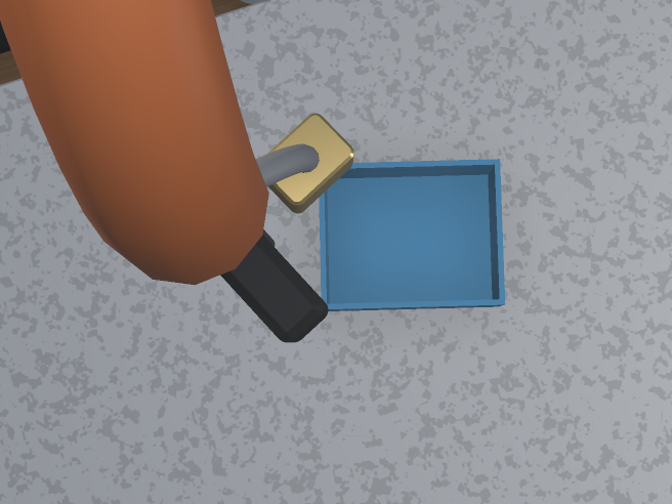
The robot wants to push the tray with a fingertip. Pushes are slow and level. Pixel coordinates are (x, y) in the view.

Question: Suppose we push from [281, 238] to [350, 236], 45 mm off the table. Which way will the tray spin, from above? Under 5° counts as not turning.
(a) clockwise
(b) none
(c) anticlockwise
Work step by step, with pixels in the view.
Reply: In the view, it goes mostly right.
The center of mass is at [409, 238].
The push's line passes through the center of mass.
Pushing right, through the center of mass, slides it with almost no turn.
Answer: b
